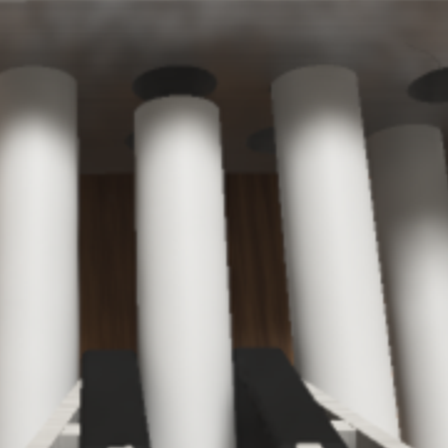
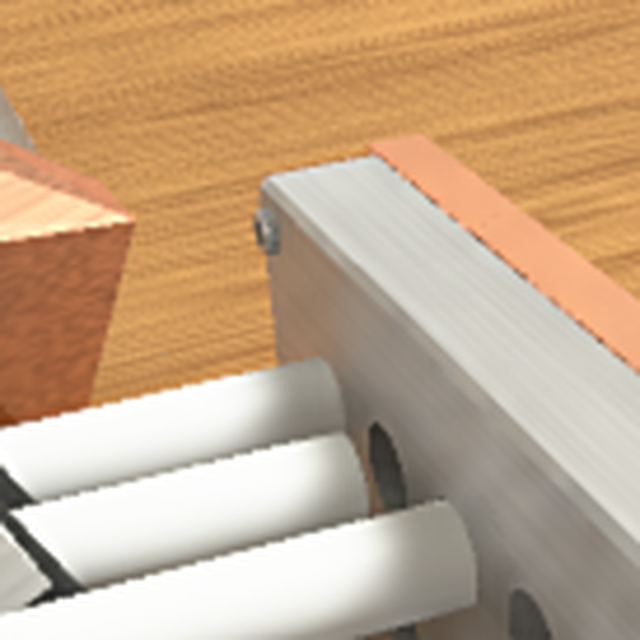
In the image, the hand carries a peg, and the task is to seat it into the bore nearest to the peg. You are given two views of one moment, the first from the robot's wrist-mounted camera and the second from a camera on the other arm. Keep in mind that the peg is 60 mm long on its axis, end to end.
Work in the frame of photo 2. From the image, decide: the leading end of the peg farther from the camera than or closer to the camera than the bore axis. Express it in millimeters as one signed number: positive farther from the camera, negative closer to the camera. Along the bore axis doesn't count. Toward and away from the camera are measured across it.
-0.1
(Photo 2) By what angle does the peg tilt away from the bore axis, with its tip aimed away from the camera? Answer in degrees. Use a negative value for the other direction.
0
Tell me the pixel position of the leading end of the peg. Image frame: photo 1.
[176, 114]
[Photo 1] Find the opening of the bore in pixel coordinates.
[174, 85]
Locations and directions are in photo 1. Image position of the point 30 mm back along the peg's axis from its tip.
[184, 345]
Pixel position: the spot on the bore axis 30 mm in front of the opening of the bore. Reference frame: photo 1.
[184, 310]
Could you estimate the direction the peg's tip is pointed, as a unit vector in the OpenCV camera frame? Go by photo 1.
[0.00, -0.95, 0.32]
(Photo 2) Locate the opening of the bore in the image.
[387, 472]
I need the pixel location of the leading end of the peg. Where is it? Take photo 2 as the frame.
[351, 482]
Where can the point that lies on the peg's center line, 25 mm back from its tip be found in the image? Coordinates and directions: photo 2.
[120, 540]
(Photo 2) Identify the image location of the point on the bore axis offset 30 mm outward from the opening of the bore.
[113, 543]
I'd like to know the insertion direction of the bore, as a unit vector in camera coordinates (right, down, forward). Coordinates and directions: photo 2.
[0.91, -0.23, 0.34]
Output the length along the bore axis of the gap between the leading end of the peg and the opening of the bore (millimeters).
4.1 mm
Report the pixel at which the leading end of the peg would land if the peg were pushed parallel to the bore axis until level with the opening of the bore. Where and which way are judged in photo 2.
[387, 472]
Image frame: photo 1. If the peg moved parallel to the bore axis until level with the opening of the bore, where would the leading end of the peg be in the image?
[175, 85]
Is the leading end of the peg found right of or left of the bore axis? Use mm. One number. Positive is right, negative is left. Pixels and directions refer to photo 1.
0.1
